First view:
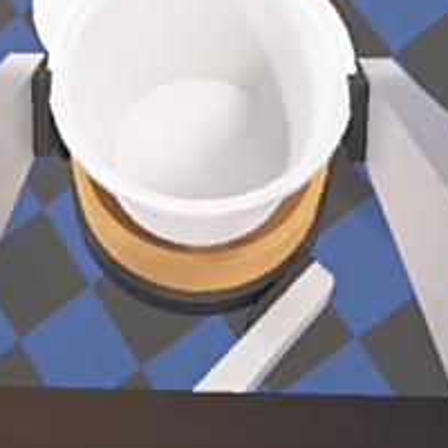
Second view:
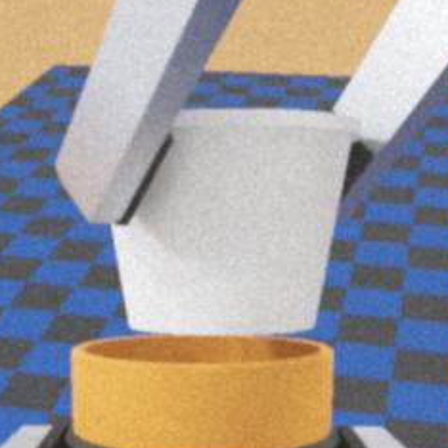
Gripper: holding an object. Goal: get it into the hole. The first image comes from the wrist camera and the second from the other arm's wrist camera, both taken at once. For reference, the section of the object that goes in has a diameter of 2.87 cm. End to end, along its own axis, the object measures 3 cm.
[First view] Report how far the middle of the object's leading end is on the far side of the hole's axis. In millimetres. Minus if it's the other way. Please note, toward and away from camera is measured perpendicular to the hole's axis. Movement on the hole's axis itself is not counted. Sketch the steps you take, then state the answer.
The first view: leading end at x=199, y=157, hole at x=199, y=141
The second view: leading end at x=221, y=325, hole at x=201, y=347
Let g be the gap along the axis, d the offset away from the first view's camera, and s the offset to the right in the first view
s ≈ 0.0 mm
In the first view it looks -2.5 mm out along the axis: 0.41 g + 0.91 d = -2.5
In the second view it looks 3.5 mm out along the axis: 0.99 g + 0.09 d + 0.08 s = 3.5
Solving: g = 3.9 mm, d = -4.5 mm
Final answer: -4.5

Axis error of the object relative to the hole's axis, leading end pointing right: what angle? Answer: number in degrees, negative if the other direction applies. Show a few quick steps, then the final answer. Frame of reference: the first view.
Leading end at x=199, y=157
20 mm back along its center line: x=200, y=101
If it were straight, that would be at x=200, y=101
The difference has a component of 0.1 px right
At about 7.08 px/mm, that's 0.1 / 7.08 = 0.0 mm
Its rear end leans asin(0.0 / 20) = 0° that way
Final answer: 0

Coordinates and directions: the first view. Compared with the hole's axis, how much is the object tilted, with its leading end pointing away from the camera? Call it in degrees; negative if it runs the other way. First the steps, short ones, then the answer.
If it were straight, the object would be seen about 23° from end-on
It's seen about 23° from end-on
Its rear end leans 23 - 23 = 0°
Final answer: 0

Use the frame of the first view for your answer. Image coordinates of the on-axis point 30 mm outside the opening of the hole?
x=201, y=52

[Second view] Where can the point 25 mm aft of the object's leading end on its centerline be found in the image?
x=222, y=159

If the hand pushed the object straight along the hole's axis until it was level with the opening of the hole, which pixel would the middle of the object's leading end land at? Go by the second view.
x=221, y=350

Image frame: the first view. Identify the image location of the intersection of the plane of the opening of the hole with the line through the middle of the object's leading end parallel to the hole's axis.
x=199, y=167
